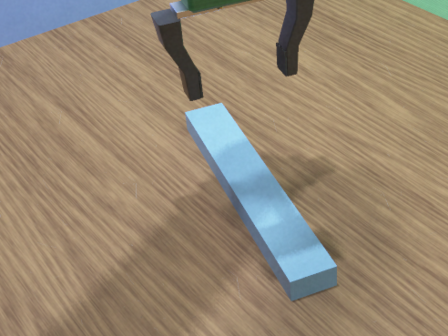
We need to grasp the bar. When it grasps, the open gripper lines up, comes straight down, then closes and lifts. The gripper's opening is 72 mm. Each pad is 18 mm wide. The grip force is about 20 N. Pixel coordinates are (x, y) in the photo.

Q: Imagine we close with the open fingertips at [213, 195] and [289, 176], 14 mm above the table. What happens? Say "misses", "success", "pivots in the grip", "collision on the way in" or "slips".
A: success
